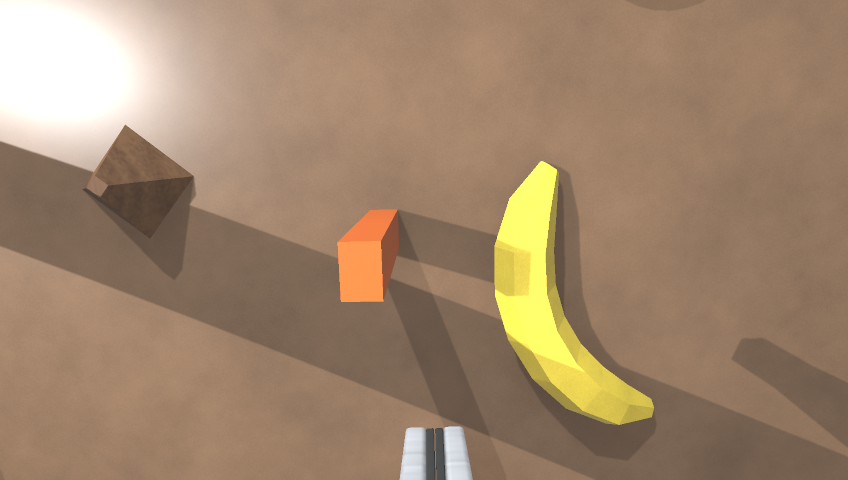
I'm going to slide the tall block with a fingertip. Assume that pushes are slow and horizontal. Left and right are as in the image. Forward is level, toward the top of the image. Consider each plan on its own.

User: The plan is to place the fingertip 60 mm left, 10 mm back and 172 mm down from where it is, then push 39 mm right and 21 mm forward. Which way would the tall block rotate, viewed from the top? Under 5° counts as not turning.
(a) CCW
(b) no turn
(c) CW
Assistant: a

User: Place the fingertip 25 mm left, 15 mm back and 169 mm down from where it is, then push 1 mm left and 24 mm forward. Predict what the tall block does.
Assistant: It slides along with almost no turn.

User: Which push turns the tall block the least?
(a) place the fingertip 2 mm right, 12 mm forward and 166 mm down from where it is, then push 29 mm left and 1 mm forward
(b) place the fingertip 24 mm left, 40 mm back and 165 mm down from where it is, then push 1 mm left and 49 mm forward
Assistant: (b)
